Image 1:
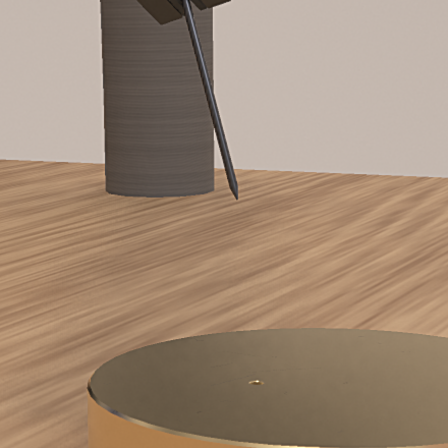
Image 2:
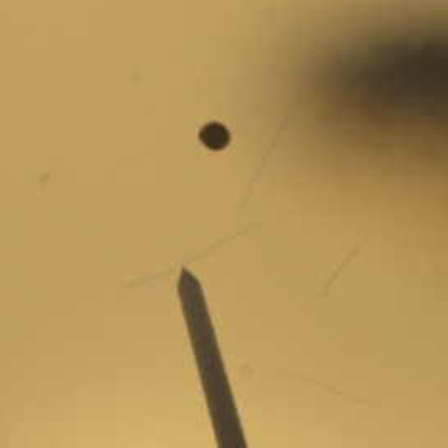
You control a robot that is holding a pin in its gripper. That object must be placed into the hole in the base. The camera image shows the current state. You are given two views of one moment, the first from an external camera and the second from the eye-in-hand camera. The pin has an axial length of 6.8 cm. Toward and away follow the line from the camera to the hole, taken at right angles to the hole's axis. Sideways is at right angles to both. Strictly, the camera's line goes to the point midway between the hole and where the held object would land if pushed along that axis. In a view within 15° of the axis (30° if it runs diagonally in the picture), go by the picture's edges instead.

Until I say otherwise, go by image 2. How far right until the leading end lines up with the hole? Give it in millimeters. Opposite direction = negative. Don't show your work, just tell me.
-3.7
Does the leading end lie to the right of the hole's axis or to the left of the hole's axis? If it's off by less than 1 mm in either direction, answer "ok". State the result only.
Right
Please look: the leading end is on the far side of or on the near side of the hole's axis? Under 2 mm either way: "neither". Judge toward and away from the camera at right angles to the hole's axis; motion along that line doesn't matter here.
Near side
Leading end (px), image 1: (237, 200)
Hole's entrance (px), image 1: (256, 382)
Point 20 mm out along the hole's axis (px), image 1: (256, 295)
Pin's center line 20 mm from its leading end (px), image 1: (214, 113)
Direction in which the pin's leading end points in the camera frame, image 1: [0.24, 0.96, -0.10]
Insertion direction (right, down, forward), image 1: [0.01, 0.99, 0.17]
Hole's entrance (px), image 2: (214, 137)
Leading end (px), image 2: (183, 268)
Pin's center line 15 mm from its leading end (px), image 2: (213, 375)
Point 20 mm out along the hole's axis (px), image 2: (178, 191)
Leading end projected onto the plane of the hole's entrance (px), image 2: (257, 138)
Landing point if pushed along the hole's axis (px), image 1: (237, 381)
